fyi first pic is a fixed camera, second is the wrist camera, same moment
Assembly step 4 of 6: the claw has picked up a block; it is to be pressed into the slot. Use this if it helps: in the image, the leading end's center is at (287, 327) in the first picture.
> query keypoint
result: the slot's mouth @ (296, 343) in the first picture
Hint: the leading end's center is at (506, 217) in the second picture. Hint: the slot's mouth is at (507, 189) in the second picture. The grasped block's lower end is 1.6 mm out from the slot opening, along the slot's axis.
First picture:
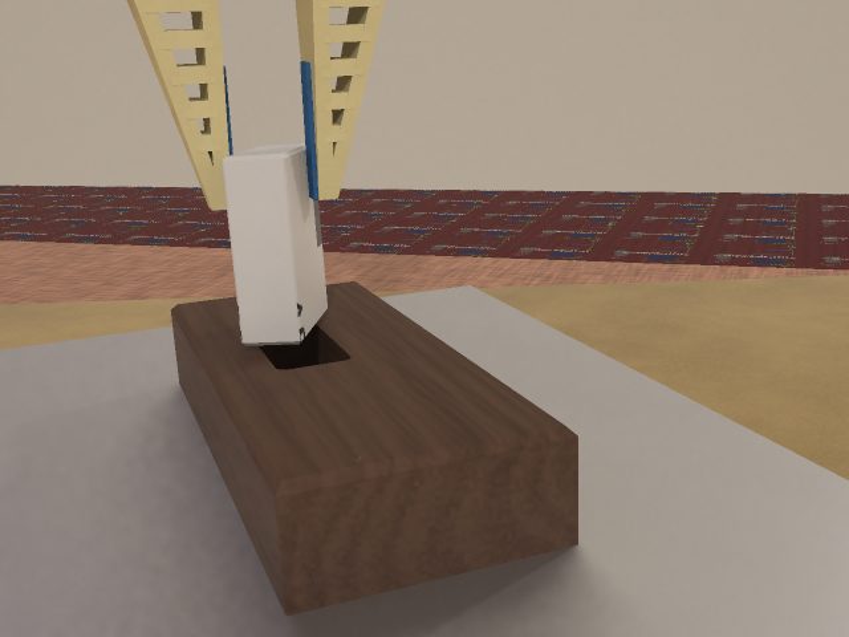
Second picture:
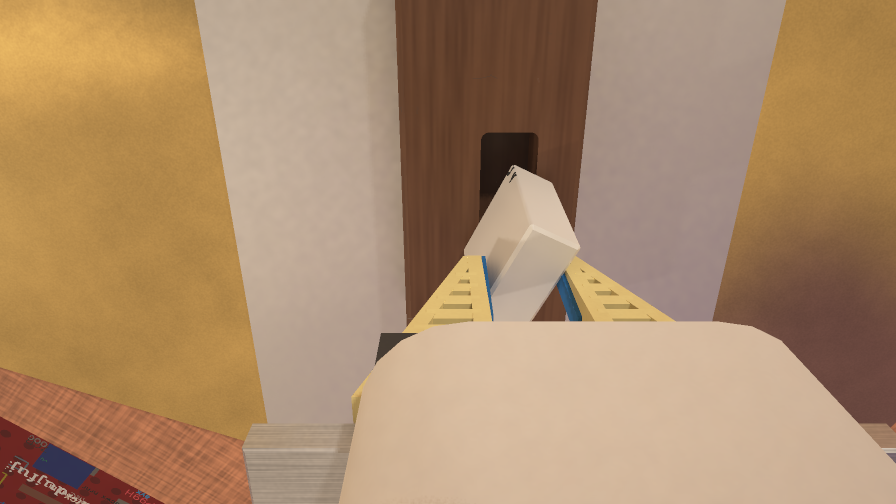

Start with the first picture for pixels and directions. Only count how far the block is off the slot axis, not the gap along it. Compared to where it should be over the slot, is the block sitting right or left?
left
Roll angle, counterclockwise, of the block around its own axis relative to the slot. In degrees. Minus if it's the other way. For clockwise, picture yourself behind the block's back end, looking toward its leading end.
-26.2
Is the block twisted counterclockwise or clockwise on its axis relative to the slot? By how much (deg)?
Clockwise, 26.2°
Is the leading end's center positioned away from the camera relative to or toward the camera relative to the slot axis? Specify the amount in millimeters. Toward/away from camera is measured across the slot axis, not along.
Away, 7.8 mm
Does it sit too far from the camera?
Yes.
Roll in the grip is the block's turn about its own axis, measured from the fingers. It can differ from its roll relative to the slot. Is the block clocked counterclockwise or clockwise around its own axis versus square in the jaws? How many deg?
Clockwise, 26.2°
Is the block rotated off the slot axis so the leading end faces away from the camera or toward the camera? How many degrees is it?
Toward, 1.9°
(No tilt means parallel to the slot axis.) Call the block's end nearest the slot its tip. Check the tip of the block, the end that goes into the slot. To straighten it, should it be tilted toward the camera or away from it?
Away from it
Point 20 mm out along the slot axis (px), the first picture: (289, 255)
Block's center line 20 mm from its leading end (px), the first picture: (279, 241)
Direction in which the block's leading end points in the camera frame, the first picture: [0.06, 0.97, 0.24]
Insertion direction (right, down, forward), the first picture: [0.04, 0.96, 0.27]
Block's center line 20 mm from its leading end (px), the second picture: (513, 249)
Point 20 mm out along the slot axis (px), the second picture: (514, 216)
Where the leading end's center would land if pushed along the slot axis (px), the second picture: (506, 215)
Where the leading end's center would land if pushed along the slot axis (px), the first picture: (288, 334)
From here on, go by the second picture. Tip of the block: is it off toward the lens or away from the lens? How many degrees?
Toward the lens, 2.0°
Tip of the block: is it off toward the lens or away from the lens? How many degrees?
Toward the lens, 2.0°
